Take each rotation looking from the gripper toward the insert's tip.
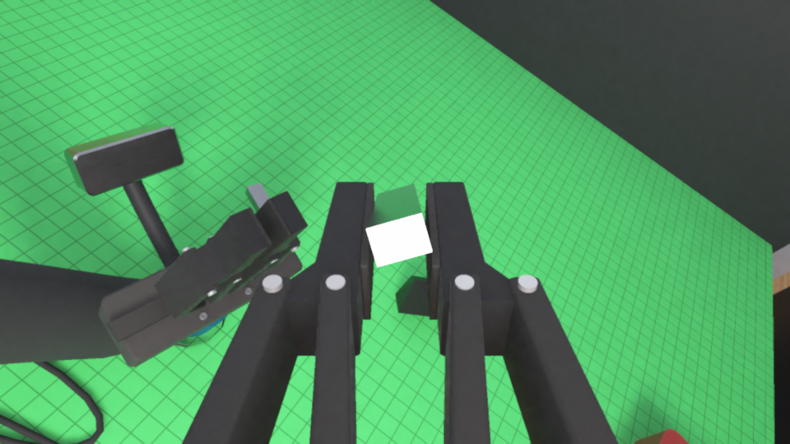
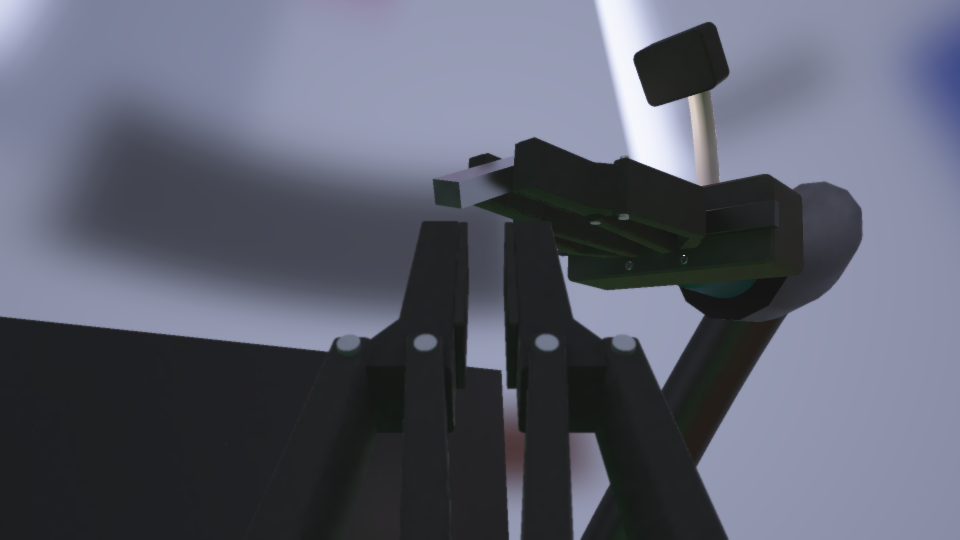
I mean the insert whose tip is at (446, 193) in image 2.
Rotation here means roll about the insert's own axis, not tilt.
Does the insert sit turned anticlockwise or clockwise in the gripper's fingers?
Anticlockwise
